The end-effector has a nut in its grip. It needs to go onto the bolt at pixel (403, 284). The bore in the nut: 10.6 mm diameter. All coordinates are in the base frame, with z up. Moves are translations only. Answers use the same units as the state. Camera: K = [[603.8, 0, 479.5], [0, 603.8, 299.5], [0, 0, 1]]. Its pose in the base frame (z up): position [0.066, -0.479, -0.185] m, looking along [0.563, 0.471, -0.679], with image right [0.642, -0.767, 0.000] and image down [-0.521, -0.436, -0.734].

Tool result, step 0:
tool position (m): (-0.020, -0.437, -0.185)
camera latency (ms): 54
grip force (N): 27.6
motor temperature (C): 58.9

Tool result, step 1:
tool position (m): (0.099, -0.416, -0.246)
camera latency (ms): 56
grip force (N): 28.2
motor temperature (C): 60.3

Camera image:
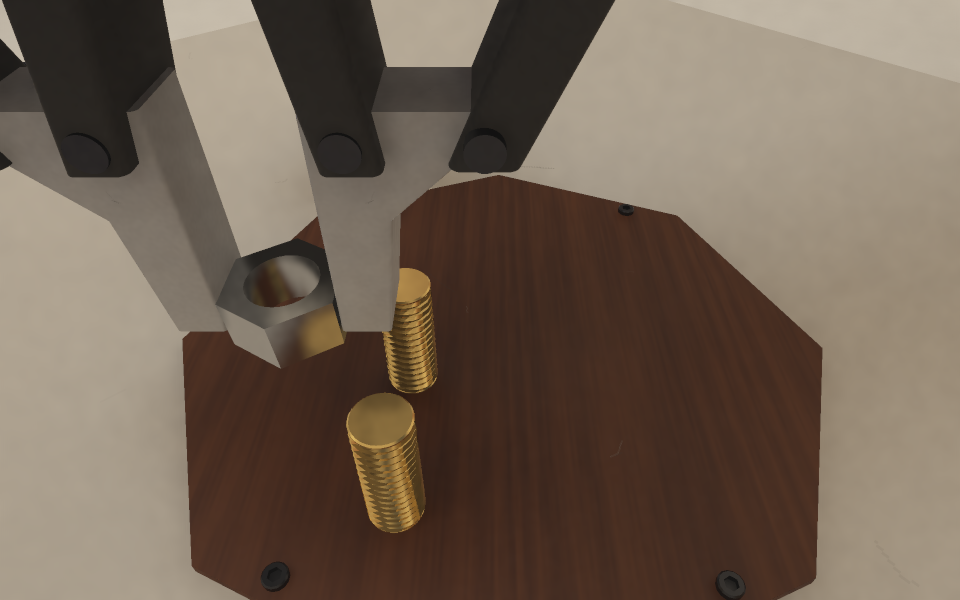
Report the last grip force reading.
28.2 N
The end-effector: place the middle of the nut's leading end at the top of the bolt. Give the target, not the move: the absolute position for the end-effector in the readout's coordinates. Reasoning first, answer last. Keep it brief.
Now at (0.099, -0.416, -0.246)
Move by (0.021, -0.001, -0.006)
x: 0.099 + 0.021 = 0.120
y: -0.416 - 0.001 = -0.417
z: -0.246 - 0.006 = -0.252
So: (0.120, -0.417, -0.252)
